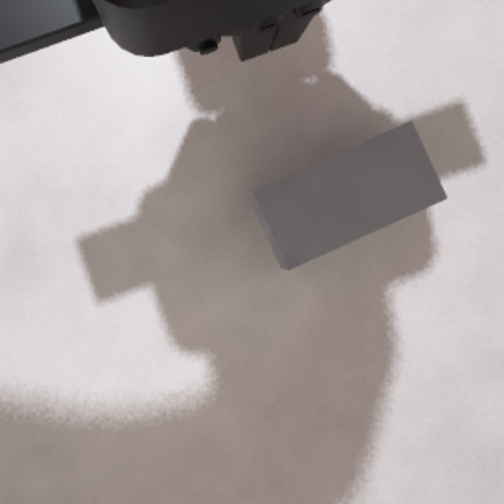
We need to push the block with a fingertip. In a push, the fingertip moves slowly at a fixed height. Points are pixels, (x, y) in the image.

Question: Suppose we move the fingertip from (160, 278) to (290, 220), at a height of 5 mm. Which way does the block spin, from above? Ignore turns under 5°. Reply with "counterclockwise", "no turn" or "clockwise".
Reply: no turn
